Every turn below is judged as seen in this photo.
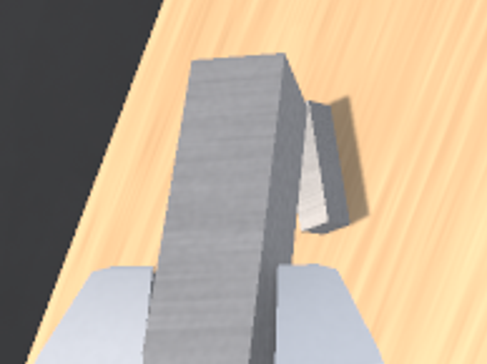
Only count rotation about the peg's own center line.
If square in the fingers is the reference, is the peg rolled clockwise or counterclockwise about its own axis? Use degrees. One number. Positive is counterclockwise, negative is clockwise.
13
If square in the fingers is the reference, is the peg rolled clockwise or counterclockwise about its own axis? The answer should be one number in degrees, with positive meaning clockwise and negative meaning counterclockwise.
-13
